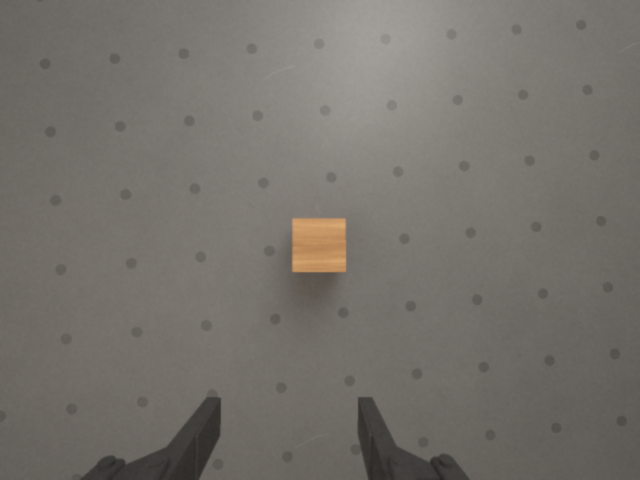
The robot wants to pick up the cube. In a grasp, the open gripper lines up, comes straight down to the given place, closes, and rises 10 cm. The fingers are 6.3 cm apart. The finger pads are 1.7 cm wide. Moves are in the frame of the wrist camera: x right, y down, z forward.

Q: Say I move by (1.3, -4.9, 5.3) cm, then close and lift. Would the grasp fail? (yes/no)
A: yes

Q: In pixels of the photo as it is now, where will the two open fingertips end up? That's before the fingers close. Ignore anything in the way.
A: (269, 288) and (366, 289)

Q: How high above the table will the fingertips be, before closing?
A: 1.8 cm

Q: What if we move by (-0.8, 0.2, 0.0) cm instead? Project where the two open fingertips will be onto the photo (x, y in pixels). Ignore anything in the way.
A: (202, 421) and (339, 421)

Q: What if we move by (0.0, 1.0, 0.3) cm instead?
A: (223, 432) and (356, 432)

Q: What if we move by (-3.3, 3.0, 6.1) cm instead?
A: (202, 404) and (296, 404)

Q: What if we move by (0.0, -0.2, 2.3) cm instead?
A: (236, 386) and (352, 386)

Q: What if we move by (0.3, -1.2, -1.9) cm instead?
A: (211, 416) and (371, 416)

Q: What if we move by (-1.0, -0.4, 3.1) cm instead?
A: (221, 375) and (332, 375)

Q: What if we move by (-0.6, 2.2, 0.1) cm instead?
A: (208, 462) and (344, 461)
